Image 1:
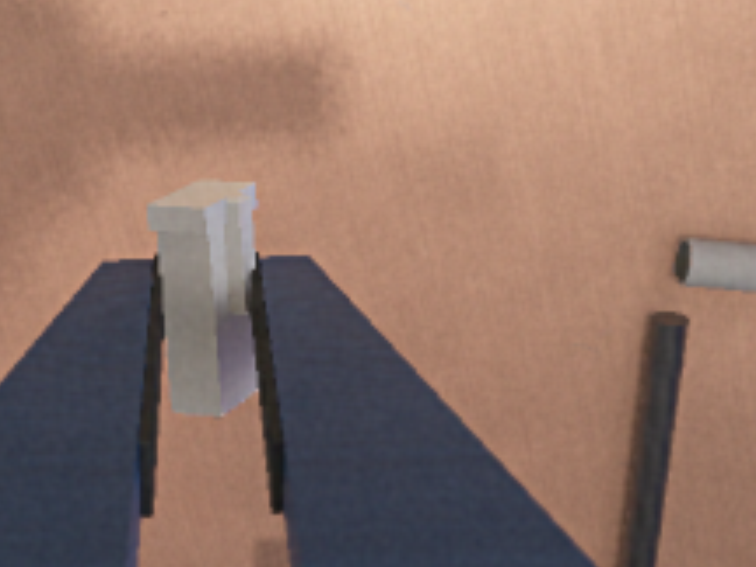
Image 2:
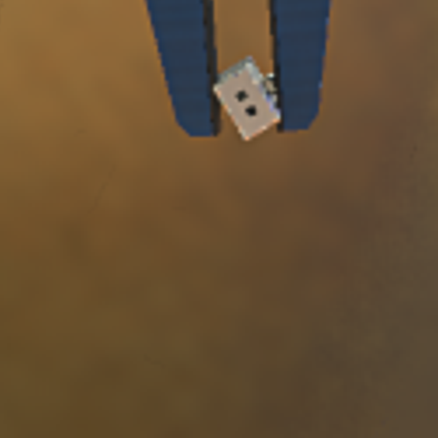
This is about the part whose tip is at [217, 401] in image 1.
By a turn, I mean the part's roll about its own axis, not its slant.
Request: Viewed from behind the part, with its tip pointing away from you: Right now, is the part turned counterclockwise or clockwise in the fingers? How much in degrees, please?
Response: clockwise, 28.2°
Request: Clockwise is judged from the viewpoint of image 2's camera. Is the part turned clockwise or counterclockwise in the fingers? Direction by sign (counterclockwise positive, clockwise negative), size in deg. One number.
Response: 28.2
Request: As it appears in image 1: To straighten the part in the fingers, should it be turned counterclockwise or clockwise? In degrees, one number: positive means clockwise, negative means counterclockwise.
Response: -28.2
